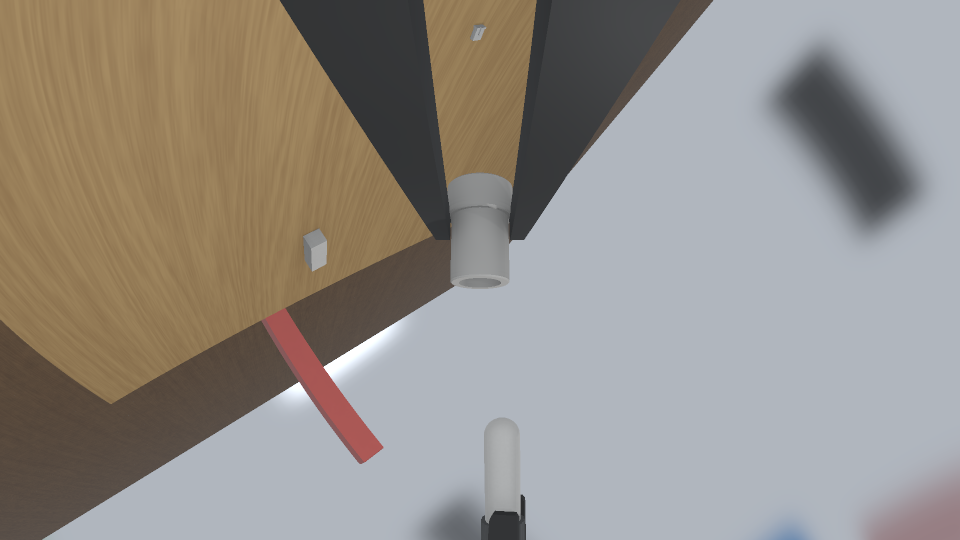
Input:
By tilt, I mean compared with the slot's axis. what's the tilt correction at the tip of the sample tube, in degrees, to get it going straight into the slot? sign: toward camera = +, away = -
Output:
-2.4°

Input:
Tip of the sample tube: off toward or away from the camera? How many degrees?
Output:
Toward, 2.4°

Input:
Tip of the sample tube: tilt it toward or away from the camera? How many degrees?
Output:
Away, 2.4°

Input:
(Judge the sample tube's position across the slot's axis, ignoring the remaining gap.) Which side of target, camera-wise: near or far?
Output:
Far.

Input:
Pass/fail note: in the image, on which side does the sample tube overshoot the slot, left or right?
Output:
Right

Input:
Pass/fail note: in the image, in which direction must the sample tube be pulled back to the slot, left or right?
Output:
Left
